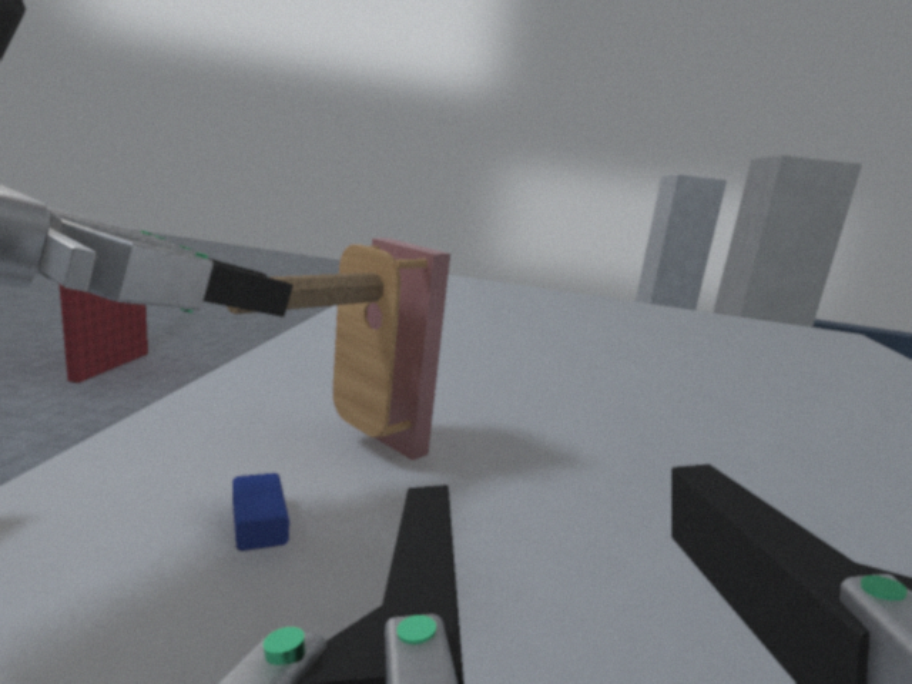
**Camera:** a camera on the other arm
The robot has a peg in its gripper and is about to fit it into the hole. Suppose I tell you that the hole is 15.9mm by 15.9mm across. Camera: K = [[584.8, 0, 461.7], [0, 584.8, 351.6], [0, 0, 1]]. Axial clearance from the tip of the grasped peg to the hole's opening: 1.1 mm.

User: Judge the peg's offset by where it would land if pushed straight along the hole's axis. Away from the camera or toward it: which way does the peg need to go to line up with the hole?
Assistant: away
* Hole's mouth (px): [372, 316]
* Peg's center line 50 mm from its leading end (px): [294, 292]
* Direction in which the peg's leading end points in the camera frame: [0.68, -0.13, 0.72]
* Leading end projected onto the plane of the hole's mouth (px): [376, 287]
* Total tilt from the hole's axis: 0 degrees
